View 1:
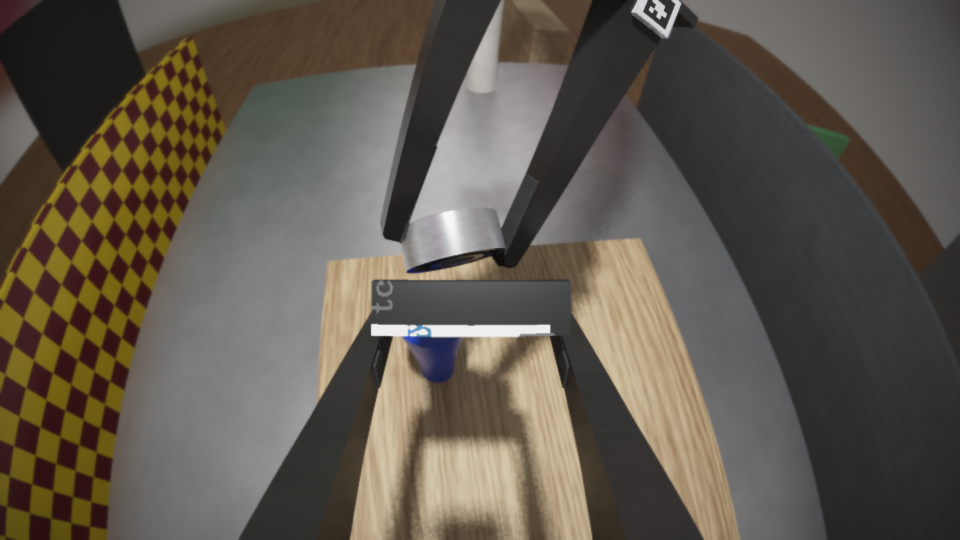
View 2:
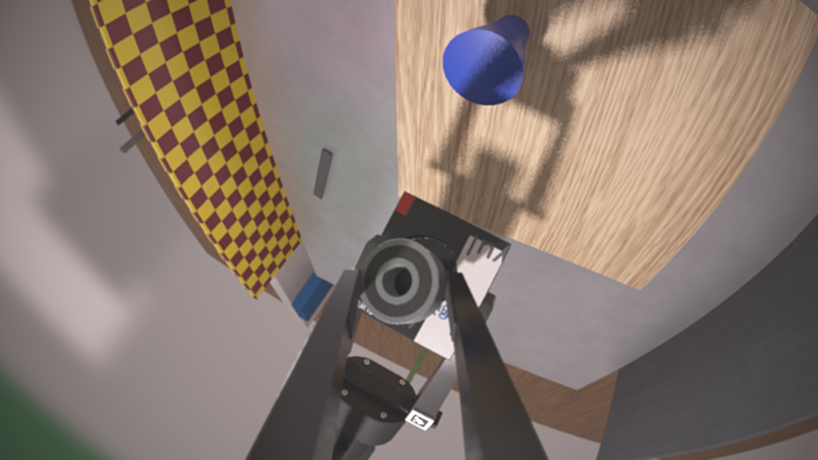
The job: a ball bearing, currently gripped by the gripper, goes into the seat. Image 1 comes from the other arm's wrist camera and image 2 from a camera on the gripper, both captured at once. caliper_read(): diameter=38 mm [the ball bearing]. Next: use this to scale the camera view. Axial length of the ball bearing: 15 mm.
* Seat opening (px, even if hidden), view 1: (460, 283)
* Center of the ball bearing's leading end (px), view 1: (456, 261)
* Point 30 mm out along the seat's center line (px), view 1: (461, 208)
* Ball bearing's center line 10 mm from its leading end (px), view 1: (450, 235)
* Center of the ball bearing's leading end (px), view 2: (408, 283)
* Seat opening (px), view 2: (419, 272)
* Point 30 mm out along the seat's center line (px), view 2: (411, 272)
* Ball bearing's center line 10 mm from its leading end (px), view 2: (400, 281)
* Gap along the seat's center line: 8.1 mm
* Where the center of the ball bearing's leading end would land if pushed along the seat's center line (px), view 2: (410, 283)
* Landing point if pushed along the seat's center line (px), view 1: (456, 283)

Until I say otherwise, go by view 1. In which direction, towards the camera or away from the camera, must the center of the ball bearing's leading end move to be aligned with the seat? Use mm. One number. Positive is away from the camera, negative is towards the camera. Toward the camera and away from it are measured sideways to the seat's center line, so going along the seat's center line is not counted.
+6.7

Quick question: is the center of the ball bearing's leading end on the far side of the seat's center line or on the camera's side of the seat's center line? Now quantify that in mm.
6.7 mm to the camera's side

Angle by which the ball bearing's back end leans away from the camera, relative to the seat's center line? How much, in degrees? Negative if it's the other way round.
+1

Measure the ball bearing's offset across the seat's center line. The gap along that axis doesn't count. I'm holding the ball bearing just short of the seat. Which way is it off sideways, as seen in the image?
Left.

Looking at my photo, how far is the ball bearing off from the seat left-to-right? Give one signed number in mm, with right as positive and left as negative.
-1.7 mm

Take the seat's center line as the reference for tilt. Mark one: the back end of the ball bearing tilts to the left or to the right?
left

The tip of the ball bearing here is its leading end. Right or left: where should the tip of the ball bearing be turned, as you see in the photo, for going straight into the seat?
left

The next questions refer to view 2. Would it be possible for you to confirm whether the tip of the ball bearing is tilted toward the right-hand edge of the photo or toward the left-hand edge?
It is tilted toward the right-hand edge.
